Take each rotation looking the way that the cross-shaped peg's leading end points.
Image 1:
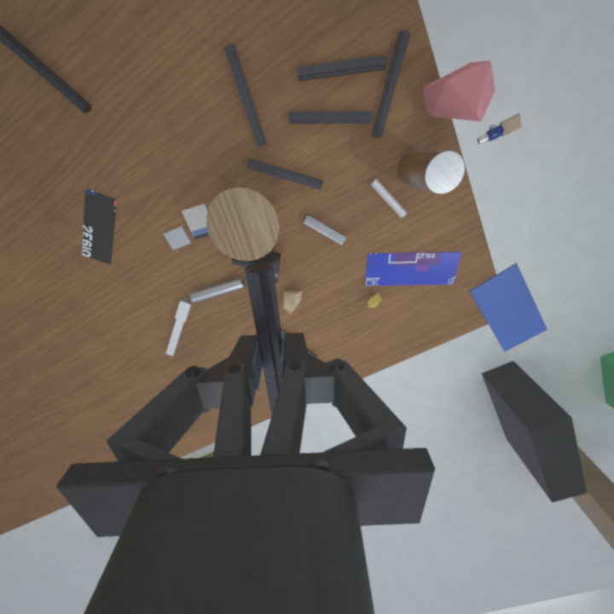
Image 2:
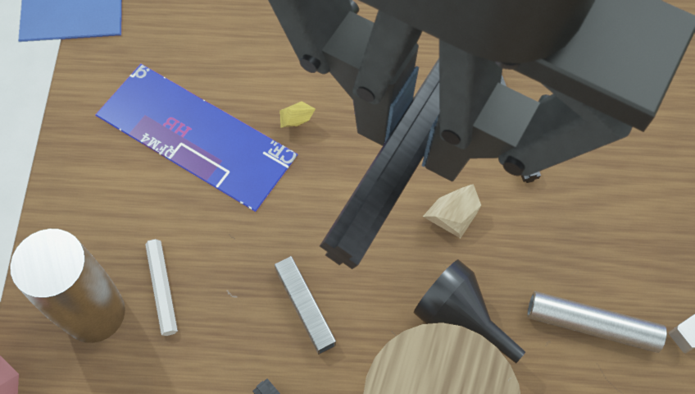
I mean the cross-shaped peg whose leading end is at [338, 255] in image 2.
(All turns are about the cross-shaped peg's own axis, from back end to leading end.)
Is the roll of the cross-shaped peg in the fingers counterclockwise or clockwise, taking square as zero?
counterclockwise

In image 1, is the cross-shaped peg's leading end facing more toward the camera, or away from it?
toward
